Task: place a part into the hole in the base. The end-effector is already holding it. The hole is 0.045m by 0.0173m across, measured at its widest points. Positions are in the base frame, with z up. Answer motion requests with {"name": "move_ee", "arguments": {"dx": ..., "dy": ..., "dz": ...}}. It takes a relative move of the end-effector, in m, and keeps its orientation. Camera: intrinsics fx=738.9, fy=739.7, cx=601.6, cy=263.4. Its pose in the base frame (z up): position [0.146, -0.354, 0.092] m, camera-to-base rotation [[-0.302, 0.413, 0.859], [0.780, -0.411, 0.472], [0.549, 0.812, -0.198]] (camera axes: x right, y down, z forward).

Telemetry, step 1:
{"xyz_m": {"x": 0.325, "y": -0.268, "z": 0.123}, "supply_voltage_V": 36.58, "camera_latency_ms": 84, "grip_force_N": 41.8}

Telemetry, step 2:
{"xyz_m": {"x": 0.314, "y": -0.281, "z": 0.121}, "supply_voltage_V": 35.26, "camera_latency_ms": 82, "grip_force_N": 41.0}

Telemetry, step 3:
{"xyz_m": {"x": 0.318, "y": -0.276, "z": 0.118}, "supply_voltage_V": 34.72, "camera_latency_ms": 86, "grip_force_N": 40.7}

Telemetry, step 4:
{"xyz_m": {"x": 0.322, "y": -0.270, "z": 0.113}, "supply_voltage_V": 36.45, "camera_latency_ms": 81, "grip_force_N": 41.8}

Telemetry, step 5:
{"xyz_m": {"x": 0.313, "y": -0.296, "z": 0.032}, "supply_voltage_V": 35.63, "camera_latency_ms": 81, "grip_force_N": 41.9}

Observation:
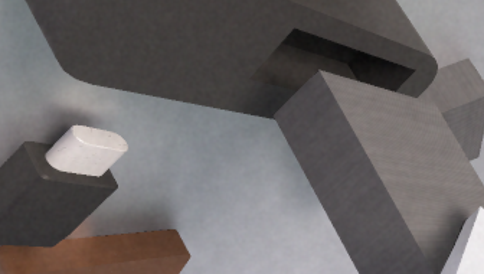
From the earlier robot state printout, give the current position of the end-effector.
{"x": 0.313, "y": -0.296, "z": 0.032}
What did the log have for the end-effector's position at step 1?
{"x": 0.325, "y": -0.268, "z": 0.123}
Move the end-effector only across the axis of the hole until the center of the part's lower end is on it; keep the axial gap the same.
{"name": "move_ee", "arguments": {"dx": 0.000, "dy": 0.000, "dz": 0.000}}
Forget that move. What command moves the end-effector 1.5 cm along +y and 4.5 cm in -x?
{"name": "move_ee", "arguments": {"dx": -0.045, "dy": 0.015, "dz": 0.000}}
